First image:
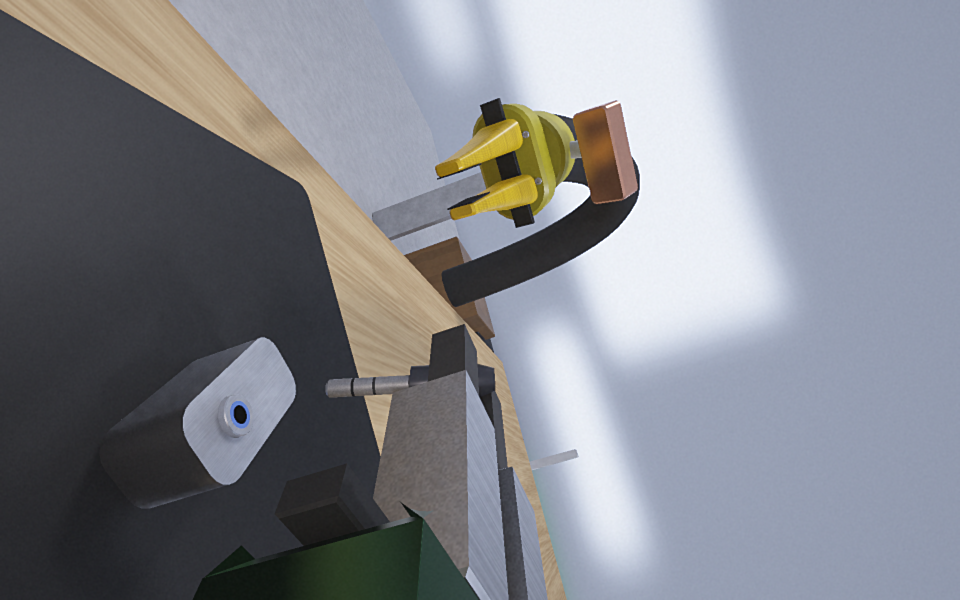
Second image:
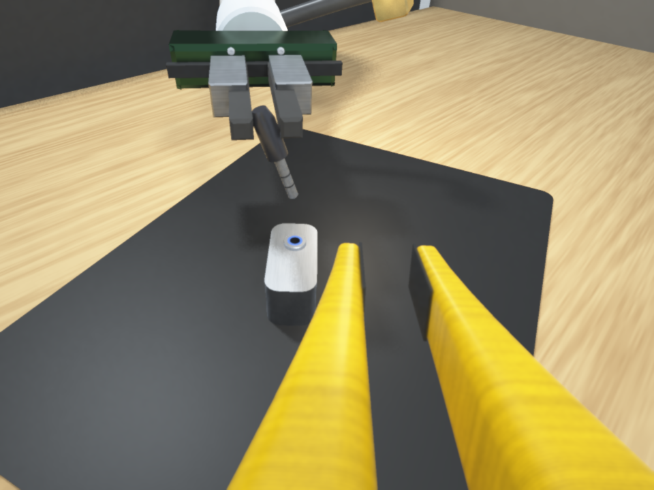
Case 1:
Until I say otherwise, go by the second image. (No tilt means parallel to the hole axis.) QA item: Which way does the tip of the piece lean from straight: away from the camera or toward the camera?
The tip leans 2.1° away from the camera.
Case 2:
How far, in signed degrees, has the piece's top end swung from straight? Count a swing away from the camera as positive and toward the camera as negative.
-2.1°
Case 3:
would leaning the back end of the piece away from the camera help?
yes
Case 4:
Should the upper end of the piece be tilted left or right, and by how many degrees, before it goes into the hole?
Right, 17.6 degrees
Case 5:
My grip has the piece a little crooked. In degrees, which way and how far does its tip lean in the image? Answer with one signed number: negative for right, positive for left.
-17.6°
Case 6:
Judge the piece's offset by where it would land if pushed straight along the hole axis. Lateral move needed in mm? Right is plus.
0.7 mm
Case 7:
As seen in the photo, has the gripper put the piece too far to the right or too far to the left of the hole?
It has put it too far to the left.
